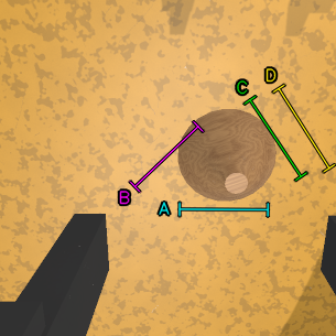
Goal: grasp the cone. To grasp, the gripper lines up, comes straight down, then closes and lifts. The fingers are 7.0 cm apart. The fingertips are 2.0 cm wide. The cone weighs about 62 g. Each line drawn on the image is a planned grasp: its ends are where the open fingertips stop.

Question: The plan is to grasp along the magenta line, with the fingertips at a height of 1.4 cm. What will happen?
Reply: A finger hits the cone on the way in.
